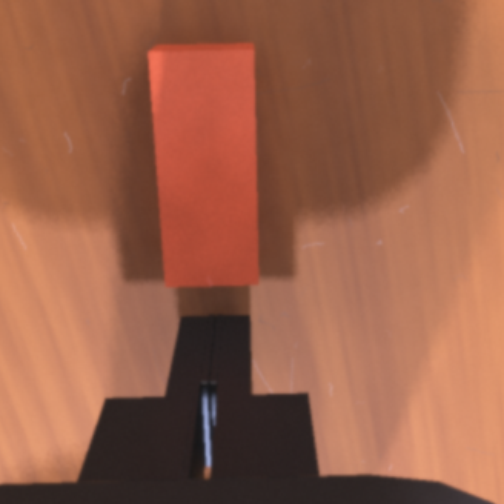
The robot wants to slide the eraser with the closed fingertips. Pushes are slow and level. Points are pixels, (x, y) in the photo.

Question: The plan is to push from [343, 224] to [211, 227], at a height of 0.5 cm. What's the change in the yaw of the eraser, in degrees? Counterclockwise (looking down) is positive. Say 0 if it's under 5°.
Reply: -31
